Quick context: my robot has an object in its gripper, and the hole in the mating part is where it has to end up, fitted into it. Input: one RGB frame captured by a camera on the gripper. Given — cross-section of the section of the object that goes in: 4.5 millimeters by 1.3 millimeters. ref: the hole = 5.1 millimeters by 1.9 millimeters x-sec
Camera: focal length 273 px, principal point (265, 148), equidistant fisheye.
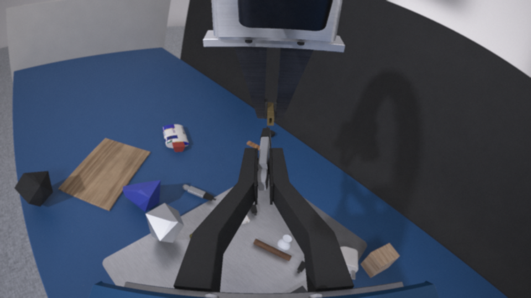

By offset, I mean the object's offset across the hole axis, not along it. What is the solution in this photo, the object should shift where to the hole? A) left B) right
B
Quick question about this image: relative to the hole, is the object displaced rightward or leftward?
It's displaced leftward.
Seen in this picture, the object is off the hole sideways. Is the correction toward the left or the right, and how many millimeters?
Toward the right, 2 mm
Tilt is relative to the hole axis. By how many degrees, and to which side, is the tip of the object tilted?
3° to the right
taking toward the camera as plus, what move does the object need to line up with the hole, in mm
-3 mm
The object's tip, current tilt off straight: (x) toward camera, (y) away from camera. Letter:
y
